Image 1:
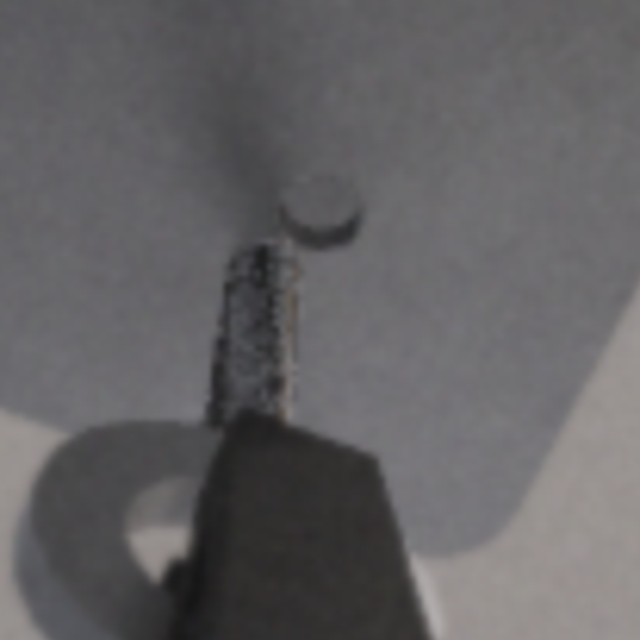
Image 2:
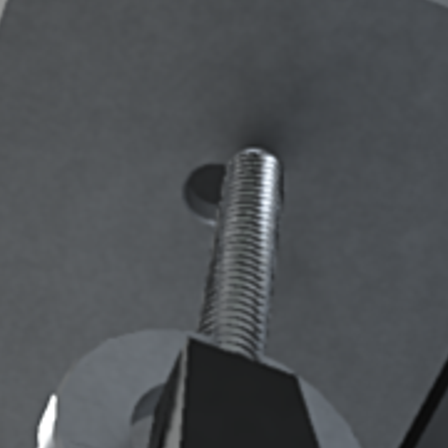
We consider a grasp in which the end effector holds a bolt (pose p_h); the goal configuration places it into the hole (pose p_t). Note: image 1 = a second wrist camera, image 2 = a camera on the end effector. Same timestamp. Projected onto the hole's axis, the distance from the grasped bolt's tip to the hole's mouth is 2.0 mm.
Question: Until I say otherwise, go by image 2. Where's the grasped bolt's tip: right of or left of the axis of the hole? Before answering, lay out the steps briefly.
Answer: Tip at [255, 173], hole at [216, 194]
Gap along the axis ≈ 2.0 mm
Pushed straight in, it lands at [257, 162]
Its miss has a component of 35.8 px right
Scale that way ≈ 12.08 px/mm
Offset = 35.8 / 12.08 = 3.0 mm
So: right
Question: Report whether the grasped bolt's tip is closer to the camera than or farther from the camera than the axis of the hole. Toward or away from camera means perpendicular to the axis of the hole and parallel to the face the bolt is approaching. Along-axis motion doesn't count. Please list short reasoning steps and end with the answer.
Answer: Image 2: tip at [255, 173], hole at [216, 194]
Image 1: tip at [265, 270], hole at [318, 214]
Let g be the gap along the axis, d the offset away from image 2's camera, and s the offset to the right in image 2
s ≈ 3.0 mm
In image 2 it looks -2.1 mm out along the axis: 0.48 g + 0.88 d - 0.02 s = -2.1
In image 1 it looks 3.9 mm out along the axis: 0.47 g - 0.88 d - 0.02 s = 3.9
Solving: g = 2.0 mm, d = -3.4 mm
So: closer
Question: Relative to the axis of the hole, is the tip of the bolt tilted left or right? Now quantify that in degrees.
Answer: 1° right
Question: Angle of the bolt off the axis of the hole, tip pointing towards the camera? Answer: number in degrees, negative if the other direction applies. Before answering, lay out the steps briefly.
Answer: Tip at [255, 173]
20 mm back along its center line: [233, 325]
If it were straight, that would be at [241, 308]
The difference has a component of 18.4 px farther from the camera
At about 12.36 px/mm, that's 18.4 / 12.36 = 1.5 mm
Its tail end leans asin(1.5 / 20) = 4° that way, so its tip points closer to the camera
So: +4
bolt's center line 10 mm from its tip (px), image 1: [256, 343]
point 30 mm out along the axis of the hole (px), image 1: [287, 496]
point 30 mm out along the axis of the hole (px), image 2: [182, 414]
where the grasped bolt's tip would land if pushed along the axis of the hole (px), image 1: [267, 255]
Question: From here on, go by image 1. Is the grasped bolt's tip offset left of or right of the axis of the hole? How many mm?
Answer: 3.0 mm left
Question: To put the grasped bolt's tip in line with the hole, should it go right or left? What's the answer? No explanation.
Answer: right
